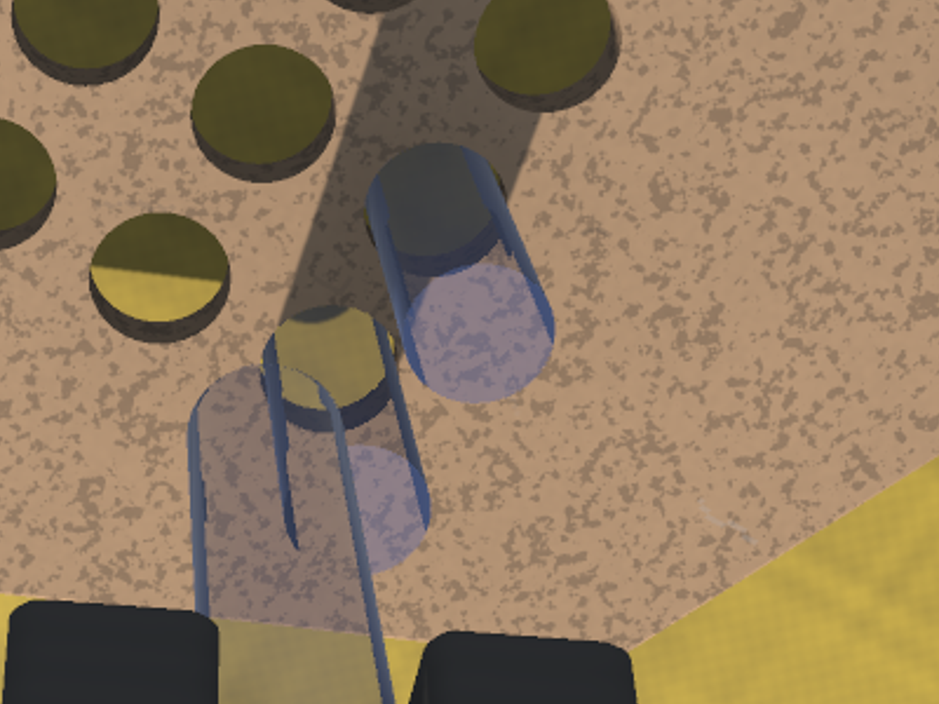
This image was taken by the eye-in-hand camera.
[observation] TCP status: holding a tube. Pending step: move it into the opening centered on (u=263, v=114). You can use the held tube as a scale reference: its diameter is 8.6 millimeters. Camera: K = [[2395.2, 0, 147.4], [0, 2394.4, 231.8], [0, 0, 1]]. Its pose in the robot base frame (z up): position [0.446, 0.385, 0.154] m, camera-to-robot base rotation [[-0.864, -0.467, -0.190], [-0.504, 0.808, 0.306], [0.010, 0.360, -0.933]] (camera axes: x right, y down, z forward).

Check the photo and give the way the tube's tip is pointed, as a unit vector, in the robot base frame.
[0.00, 0.00, -1.00]
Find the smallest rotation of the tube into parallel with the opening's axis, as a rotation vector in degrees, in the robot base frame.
[0, 0, 0]
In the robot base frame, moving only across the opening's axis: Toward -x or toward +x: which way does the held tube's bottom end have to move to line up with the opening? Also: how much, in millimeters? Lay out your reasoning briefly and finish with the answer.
Move to the right ≈ 2.7 mm, along [-0.78, -0.63, 0.00]
Move further from the camera ≈ -9.8 mm, along [-0.63, 0.78, 0.00]
x: 2.7 × -0.78 + -9.8 × -0.63 = 4.1 mm
Answer: 4.1 mm +x
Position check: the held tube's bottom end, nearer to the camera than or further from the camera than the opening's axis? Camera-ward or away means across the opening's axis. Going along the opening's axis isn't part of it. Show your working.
Tip at (264, 427), opening at (263, 114)
Gap along the axis ≈ 24.5 mm
Pushed straight in, it lands at (243, 262)
Its miss has a component of 143.5 px further from the camera
Scale that way ≈ 14.67 px/mm
Offset = 143.5 / 14.67 = 9.8 mm
Answer: further
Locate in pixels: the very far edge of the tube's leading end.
(273, 489)
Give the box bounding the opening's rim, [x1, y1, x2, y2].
[191, 44, 336, 182]
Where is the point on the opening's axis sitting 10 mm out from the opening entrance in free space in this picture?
(272, 167)
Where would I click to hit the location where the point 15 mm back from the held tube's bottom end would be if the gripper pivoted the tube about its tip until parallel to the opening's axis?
(281, 560)
